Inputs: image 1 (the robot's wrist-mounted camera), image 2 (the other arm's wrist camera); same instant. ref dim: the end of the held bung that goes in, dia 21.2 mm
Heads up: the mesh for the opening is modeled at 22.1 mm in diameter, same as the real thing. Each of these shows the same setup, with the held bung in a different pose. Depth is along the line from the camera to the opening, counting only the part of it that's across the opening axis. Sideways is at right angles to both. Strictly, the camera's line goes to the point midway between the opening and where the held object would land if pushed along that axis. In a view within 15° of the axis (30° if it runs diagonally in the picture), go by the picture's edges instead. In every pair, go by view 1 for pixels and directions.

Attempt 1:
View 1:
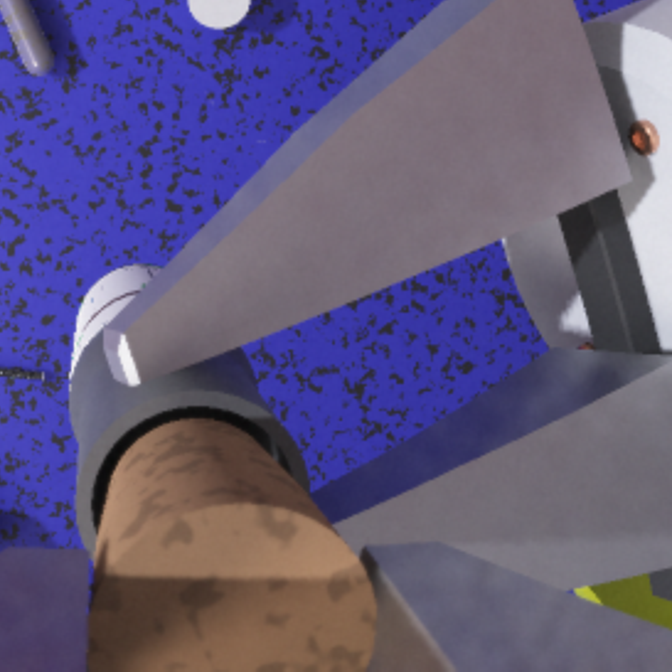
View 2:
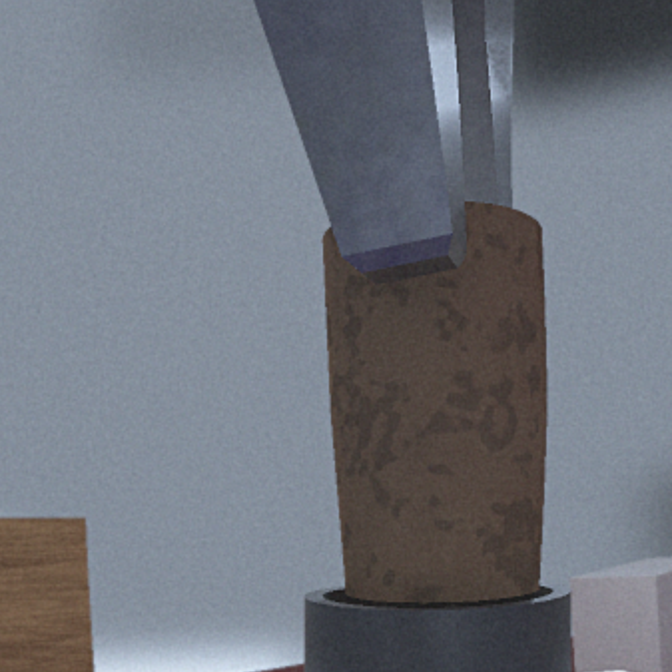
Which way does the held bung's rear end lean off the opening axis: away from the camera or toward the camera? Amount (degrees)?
0.2° away
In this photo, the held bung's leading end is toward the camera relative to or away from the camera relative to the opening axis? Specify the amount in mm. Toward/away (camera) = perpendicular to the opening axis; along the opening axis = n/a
0.5 mm toward

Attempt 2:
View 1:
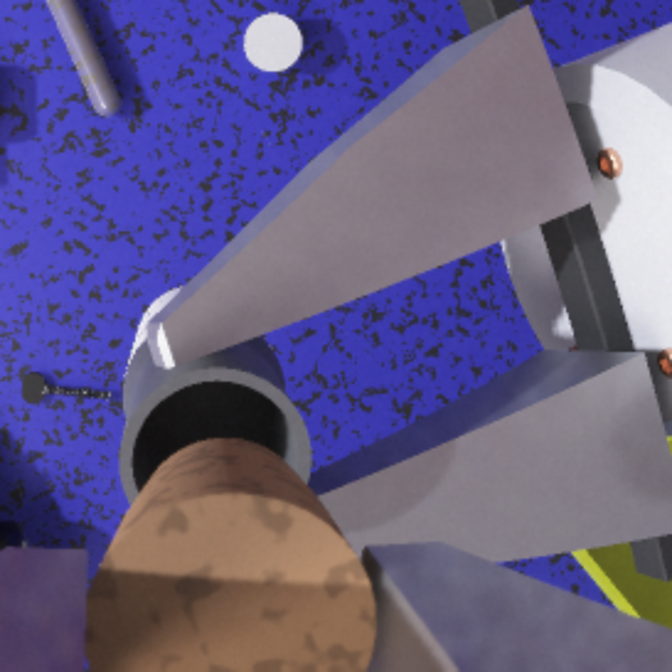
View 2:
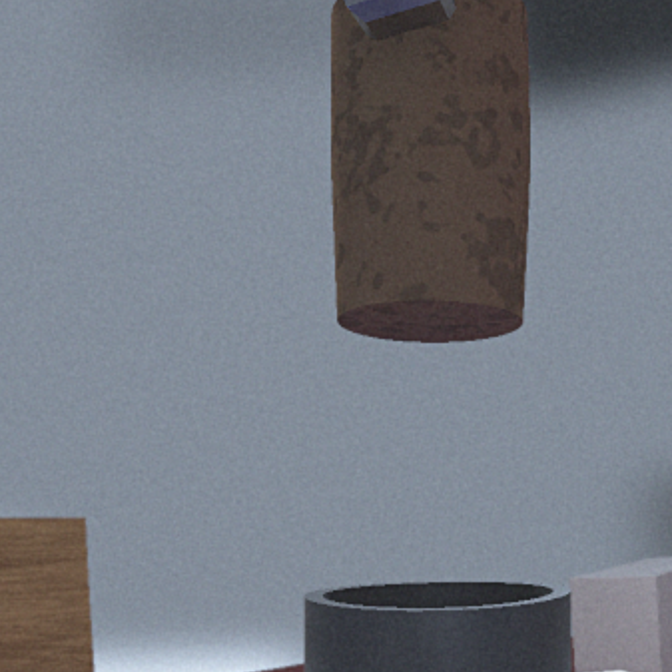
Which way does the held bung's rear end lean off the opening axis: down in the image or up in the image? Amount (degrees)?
2.2° up
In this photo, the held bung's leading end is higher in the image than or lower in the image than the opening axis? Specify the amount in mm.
0.3 mm lower

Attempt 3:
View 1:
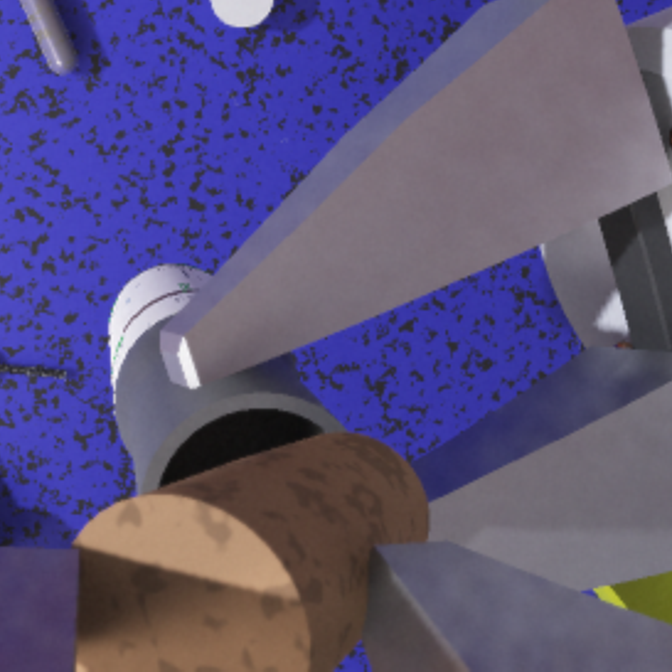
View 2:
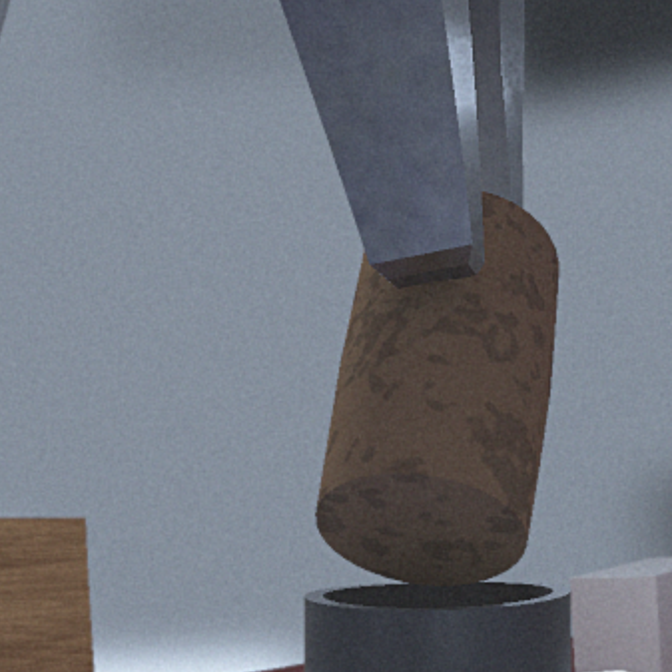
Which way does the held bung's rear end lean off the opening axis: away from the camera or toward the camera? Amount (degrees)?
20.6° toward
